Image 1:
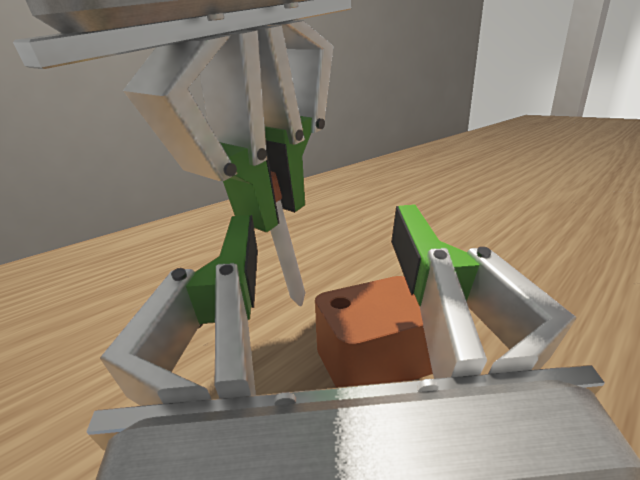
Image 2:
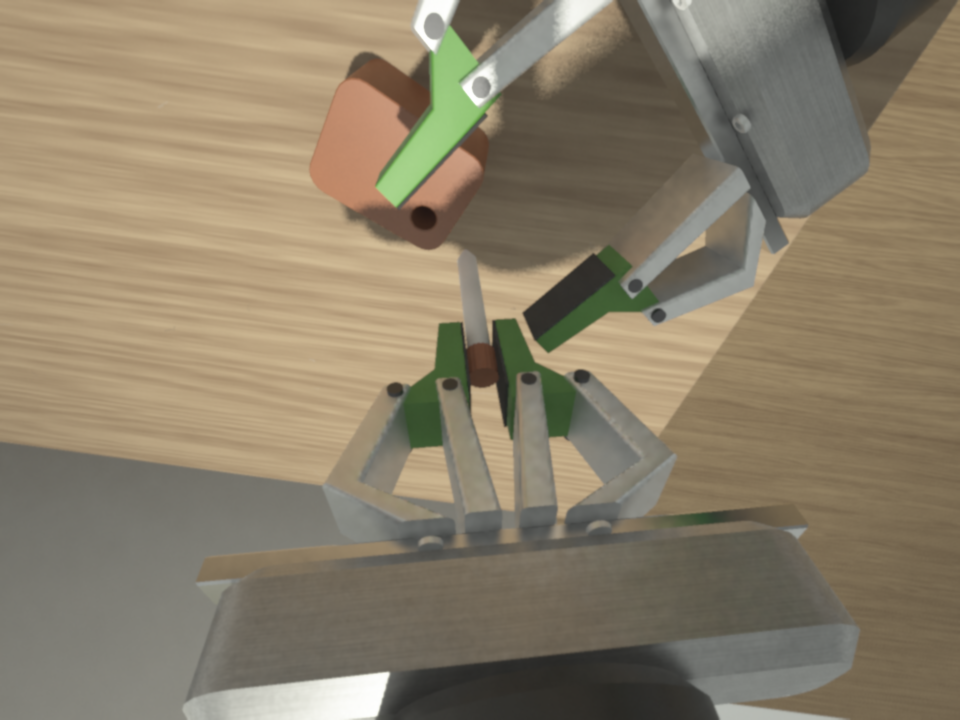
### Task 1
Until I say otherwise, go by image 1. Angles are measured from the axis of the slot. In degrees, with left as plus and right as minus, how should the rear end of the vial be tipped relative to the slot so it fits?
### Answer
-9°
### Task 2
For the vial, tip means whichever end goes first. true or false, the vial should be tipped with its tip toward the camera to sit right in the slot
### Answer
true
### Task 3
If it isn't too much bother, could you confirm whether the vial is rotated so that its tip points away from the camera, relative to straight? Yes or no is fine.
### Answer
Yes
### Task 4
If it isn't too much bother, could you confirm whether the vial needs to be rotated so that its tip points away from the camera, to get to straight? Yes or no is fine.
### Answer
No
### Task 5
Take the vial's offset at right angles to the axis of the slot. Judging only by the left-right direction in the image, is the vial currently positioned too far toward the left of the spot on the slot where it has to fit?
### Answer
Yes
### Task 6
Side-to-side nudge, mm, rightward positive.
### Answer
21 mm
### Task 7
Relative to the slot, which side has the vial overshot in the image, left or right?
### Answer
Left
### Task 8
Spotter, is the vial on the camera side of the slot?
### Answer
Yes
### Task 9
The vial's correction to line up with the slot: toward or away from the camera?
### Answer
Away
